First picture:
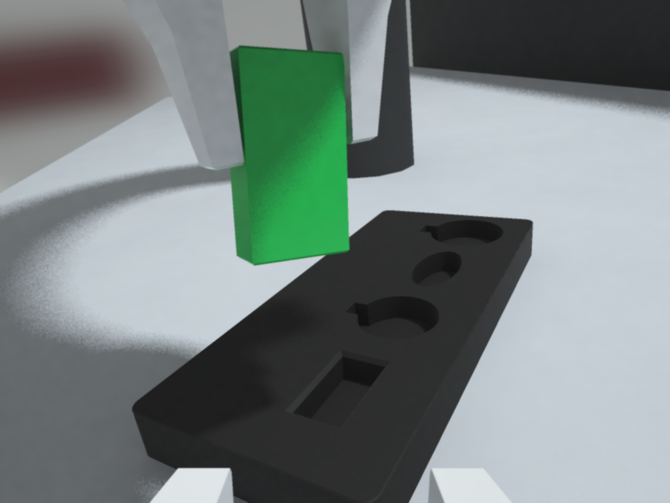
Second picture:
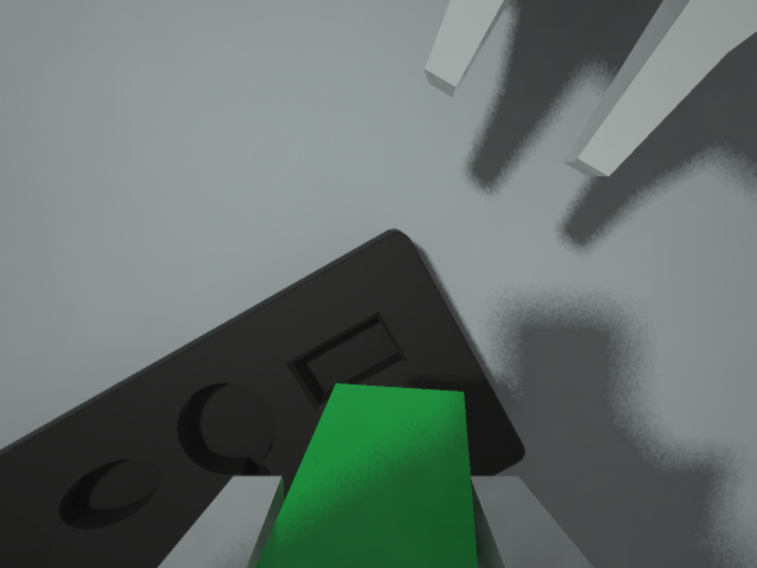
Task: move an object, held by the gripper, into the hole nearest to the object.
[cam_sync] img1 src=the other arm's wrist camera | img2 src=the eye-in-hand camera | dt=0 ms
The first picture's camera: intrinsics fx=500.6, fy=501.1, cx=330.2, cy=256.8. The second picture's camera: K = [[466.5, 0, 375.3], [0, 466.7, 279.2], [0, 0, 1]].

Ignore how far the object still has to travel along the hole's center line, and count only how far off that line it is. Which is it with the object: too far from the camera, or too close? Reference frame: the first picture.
Too close to the camera, 10 mm.
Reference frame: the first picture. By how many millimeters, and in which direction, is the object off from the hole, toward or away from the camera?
10 mm toward the camera
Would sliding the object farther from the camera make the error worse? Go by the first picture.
No
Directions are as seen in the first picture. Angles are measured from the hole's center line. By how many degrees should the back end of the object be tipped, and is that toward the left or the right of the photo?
5.6°, toward the left.
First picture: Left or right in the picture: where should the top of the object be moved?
Left
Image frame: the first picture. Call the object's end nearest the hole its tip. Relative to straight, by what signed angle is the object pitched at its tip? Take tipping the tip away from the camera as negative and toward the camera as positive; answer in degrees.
+10.9°
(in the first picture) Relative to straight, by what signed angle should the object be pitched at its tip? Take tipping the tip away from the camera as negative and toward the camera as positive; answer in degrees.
-10.9°
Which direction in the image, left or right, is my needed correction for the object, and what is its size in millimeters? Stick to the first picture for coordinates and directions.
Right, 7 mm
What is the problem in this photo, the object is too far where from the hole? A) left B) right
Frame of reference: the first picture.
A
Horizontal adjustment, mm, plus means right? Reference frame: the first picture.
7 mm
